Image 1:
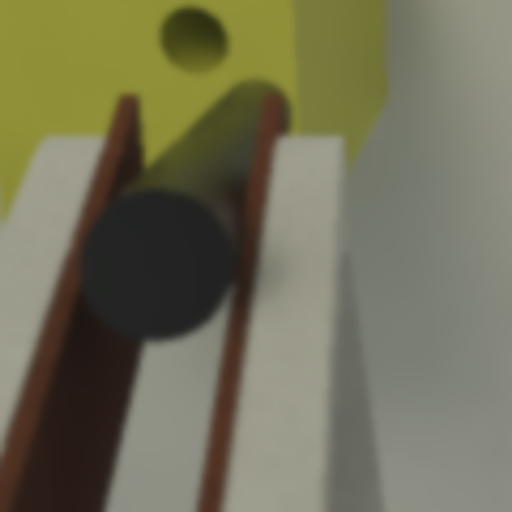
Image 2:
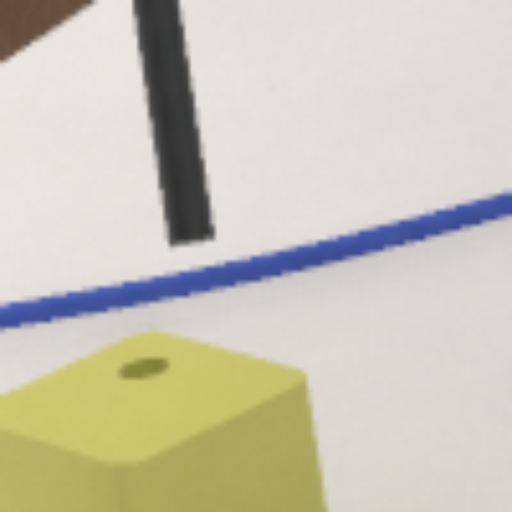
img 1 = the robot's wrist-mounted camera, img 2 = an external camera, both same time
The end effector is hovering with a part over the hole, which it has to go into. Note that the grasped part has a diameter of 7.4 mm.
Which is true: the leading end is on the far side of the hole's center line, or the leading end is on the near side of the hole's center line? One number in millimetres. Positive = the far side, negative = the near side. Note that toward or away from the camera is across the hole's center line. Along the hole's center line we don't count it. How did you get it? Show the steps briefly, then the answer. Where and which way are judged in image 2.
Image 2: leading end at (192, 242), hole at (143, 368)
Image 1: leading end at (255, 116), hole at (193, 40)
Let g be the gap along the axis, d the offset away from image 2's camera, and s the offset to the right in image 2
s ≈ 10.3 mm
In image 2 it looks 17.4 mm out along the axis: 0.93 g + 0.36 d = 17.4
In image 1 it looks 1.3 mm out along the axis: 0.48 g - 0.87 d - 0.12 s = 1.3
Solving: g = 16.3 mm, d = 6.1 mm
So: 6.1
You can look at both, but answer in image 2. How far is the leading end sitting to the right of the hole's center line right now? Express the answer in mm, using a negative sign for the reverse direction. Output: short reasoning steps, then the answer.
Leading end at (192, 242), hole at (143, 368)
Gap along the axis ≈ 16.3 mm
Pushed straight in, it lands at (207, 341)
Its miss has a component of 67.5 px right
Scale that way ≈ 6.55 px/mm
Offset = 67.5 / 6.55 = 10.3 mm
So: 10.3
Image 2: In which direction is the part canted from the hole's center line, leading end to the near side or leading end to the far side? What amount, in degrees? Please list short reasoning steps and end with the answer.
If it were straight, the part would be seen about 71° from end-on
It's seen about 94° from end-on
Its back end leans 94 - 71 = 23° to the far side, so its leading end points to the near side
So: 23° to the near side
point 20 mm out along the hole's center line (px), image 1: (123, 113)
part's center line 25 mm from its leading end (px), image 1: (234, 147)
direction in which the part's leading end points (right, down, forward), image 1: [-0.04, -0.01, 1.00]
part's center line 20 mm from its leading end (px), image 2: (173, 115)
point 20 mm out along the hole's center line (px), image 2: (124, 245)
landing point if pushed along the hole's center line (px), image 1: (300, 56)
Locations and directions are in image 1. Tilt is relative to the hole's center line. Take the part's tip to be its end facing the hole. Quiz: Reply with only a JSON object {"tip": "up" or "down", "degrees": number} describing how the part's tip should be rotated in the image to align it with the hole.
{"tip": "up", "degrees": 18}
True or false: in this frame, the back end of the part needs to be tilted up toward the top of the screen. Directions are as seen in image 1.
False
